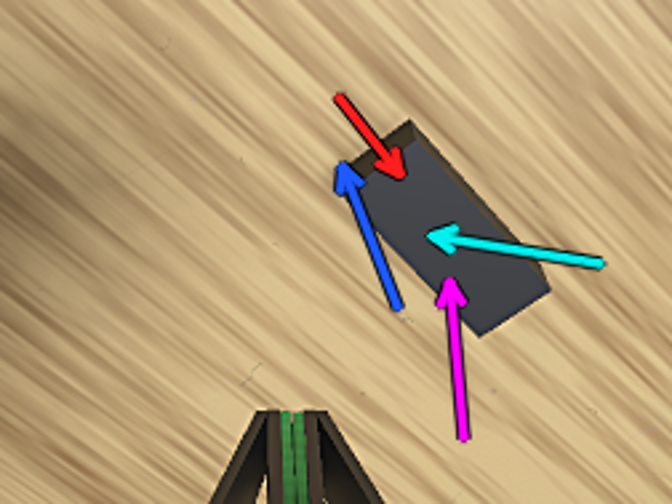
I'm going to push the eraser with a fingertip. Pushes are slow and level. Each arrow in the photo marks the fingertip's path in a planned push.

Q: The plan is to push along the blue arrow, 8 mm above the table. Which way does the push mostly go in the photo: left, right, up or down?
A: up

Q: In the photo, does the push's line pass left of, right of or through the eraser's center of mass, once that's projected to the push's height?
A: Left of it

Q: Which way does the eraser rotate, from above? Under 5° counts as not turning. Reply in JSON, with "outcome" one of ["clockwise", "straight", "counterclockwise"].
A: {"outcome": "clockwise"}
